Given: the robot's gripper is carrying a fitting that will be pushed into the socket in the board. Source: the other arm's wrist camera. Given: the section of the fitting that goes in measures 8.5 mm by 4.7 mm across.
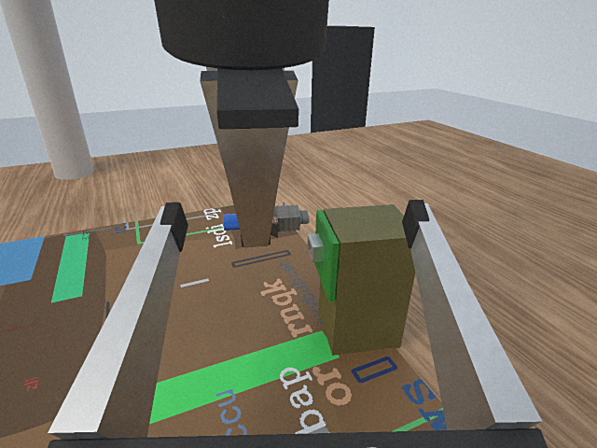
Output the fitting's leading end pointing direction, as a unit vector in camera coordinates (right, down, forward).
[0.98, -0.07, 0.16]
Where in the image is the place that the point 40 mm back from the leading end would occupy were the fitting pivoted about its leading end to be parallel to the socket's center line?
[234, 221]
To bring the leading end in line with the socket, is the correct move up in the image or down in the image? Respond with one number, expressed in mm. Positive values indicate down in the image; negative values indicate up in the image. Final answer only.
17.5
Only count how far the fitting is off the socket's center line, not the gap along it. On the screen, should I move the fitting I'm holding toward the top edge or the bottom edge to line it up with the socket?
bottom
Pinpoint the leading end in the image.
[307, 216]
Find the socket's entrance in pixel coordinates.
[309, 248]
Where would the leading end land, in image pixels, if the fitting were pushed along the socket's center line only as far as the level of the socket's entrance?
[308, 216]
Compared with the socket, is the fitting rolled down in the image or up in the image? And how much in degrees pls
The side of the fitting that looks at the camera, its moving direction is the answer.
Hard to tell from this view: somewhere between 9° up and 22° down. I'd look again from closer, or from another side.
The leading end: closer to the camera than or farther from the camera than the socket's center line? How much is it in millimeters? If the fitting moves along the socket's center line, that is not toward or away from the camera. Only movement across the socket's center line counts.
Hard to tell from this view: somewhere between 10.0 mm closer and 3.0 mm farther. A closer look or another angle would help.
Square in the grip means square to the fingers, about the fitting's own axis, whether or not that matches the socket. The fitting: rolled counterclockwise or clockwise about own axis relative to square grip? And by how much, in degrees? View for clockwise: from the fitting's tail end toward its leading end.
Can't tell exactly from this view: probably between 22° clockwise and 10° counterclockwise. I'd look again from closer, or from another side.
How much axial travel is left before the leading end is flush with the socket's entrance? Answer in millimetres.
0.1 mm
